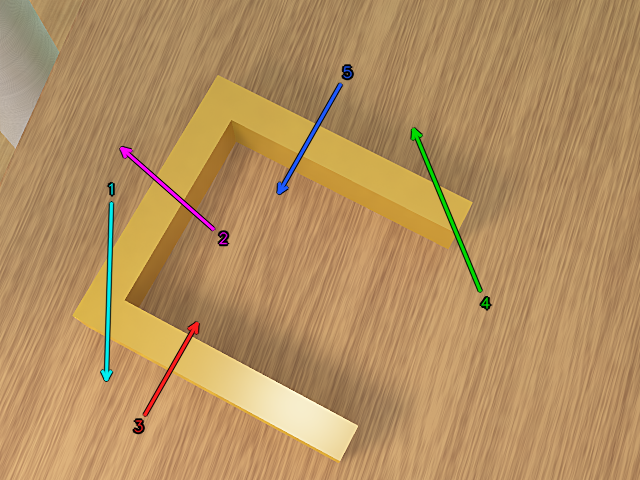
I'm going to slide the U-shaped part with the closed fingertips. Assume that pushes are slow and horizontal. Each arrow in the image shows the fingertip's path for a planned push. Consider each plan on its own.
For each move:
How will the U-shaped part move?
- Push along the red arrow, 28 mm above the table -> It slides along with almost no turn.
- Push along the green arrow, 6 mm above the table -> It slides, and turns counterclockwise by about 25° (seen from above).
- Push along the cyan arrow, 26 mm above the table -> It slides, and turns counterclockwise by about 15° (seen from above).
